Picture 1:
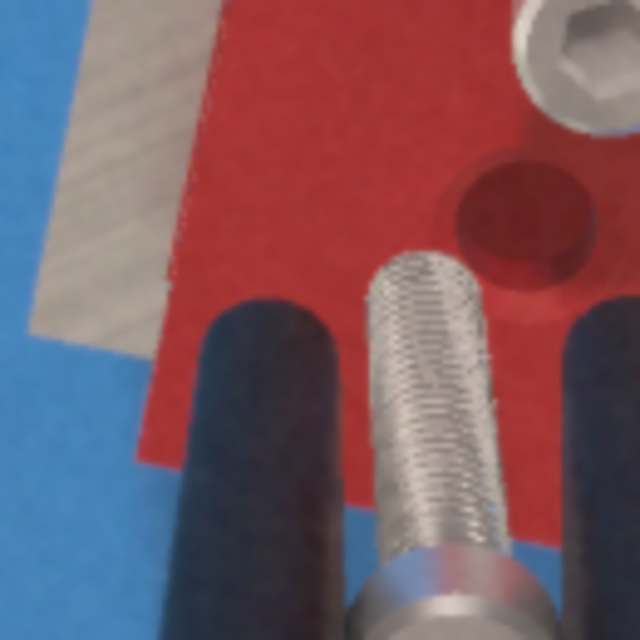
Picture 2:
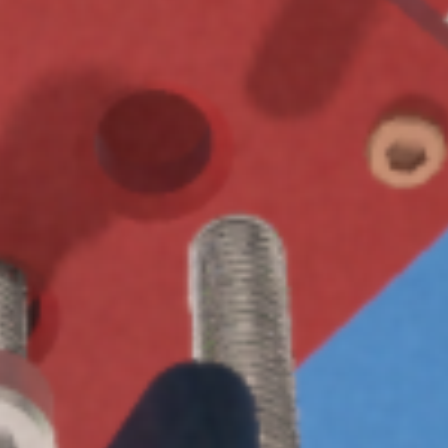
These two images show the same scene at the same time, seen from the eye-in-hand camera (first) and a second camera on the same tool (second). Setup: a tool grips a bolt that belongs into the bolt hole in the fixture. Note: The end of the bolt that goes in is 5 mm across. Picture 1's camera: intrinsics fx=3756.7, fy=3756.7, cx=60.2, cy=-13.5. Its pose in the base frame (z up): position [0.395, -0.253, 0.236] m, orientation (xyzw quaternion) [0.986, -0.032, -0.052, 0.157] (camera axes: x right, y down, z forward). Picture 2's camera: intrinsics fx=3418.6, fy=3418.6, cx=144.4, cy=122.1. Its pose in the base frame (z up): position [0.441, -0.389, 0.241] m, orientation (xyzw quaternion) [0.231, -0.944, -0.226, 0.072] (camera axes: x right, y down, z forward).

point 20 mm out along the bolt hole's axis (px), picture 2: (168, 346)
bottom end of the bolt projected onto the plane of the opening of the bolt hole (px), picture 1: (423, 238)
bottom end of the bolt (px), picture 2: (237, 252)
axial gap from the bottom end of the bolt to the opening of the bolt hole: 7 mm
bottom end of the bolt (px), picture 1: (423, 300)
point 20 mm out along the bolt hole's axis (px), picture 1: (540, 425)
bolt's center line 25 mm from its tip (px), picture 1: (445, 568)
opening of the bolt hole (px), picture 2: (154, 152)
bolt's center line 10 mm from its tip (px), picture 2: (242, 349)
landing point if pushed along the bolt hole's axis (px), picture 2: (229, 187)

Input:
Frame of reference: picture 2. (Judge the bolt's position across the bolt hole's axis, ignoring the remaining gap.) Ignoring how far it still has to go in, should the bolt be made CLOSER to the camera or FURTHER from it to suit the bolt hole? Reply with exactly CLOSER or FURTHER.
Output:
CLOSER
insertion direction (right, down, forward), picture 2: [-0.03, -0.46, 0.89]
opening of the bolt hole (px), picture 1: (527, 235)
